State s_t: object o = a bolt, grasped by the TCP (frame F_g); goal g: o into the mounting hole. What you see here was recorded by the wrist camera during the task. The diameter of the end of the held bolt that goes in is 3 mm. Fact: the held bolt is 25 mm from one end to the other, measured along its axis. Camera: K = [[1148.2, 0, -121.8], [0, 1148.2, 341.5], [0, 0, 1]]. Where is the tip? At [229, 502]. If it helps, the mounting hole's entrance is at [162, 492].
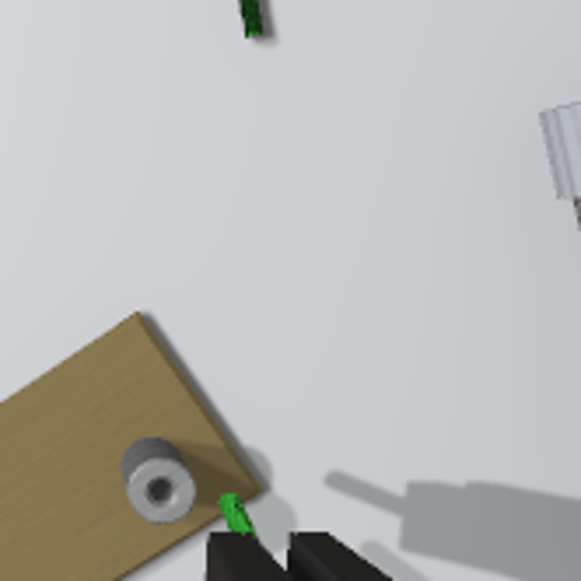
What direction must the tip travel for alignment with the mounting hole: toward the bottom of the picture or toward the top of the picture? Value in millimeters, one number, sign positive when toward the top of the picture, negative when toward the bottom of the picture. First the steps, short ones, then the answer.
Tip at [229, 502], mounting hole at [162, 492]
Gap along the axis ≈ 7.3 mm
Pushed straight in, it lands at [221, 489]
Its miss has a component of 4.4 px toward the top of the picture
Scale that way ≈ 6.94 px/mm
Offset = 4.4 / 6.94 = 0.6 mm
=> -0.6
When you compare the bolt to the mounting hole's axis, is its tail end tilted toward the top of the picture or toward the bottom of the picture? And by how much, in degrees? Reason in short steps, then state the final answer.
Tip at [229, 502]
10 mm back along its center line: [245, 537]
If it were straight, that would be at [241, 521]
The difference has a component of 16.5 px toward the bottom of the picture
At about 7.76 px/mm, that's 16.5 / 7.76 = 2.1 mm
Its tail end leans asin(2.1 / 10) = 12° that way, so its tip points toward the top of the picture
=> 12° down
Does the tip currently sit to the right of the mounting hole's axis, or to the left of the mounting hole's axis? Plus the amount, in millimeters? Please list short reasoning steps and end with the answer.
Tip at [229, 502], mounting hole at [162, 492]
Gap along the axis ≈ 7.3 mm
Pushed straight in, it lands at [221, 489]
Its miss has a component of 59.5 px to the right
Scale that way ≈ 7.29 px/mm
Offset = 59.5 / 7.29 = 8.2 mm
=> 8.2 mm right
